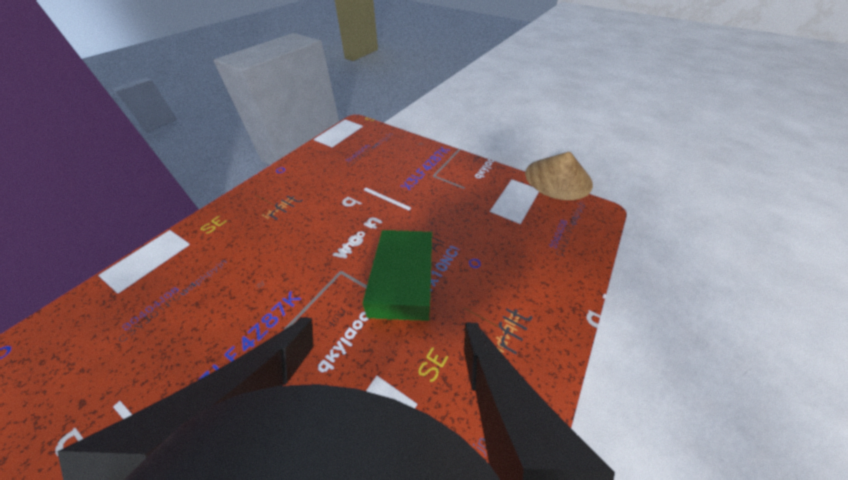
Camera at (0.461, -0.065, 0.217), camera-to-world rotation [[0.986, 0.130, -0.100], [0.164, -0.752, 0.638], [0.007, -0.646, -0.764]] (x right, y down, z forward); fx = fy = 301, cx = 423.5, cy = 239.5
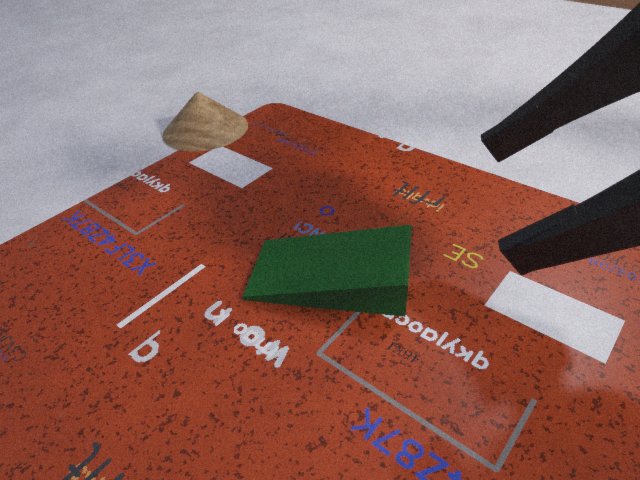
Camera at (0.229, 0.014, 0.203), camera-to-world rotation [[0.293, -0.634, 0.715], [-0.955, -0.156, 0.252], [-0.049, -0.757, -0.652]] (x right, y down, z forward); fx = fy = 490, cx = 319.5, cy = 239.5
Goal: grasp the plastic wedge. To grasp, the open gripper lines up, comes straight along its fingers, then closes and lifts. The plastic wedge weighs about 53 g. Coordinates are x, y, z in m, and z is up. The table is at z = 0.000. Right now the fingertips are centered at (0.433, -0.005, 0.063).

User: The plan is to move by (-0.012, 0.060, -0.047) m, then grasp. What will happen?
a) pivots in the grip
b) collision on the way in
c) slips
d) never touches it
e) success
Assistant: e
